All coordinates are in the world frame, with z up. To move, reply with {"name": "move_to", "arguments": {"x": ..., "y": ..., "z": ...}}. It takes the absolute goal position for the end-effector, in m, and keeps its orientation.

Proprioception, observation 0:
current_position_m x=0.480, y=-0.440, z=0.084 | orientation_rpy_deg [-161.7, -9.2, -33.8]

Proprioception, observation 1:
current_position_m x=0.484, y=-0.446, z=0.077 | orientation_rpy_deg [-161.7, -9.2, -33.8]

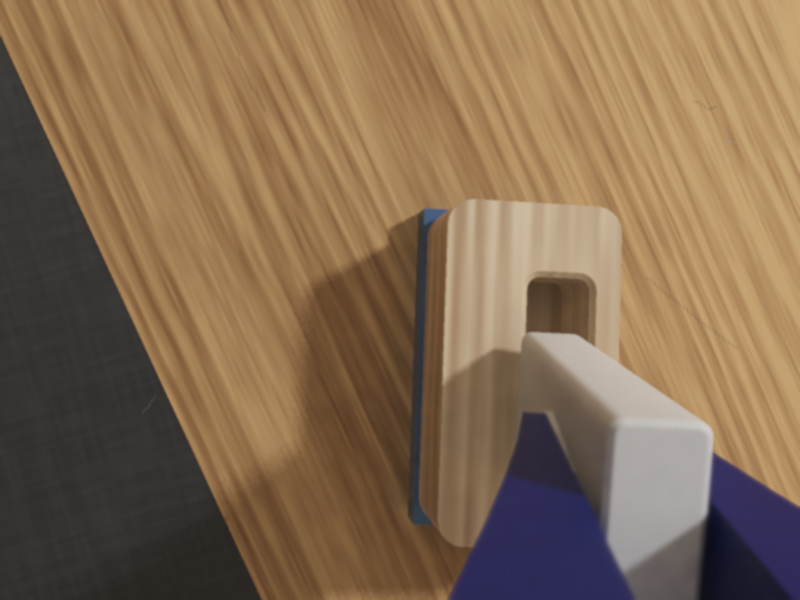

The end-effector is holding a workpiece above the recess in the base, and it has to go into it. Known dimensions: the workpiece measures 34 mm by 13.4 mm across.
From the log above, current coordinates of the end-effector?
x=0.484, y=-0.446, z=0.077

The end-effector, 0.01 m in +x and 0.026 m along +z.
{"name": "move_to", "arguments": {"x": 0.494, "y": -0.446, "z": 0.103}}
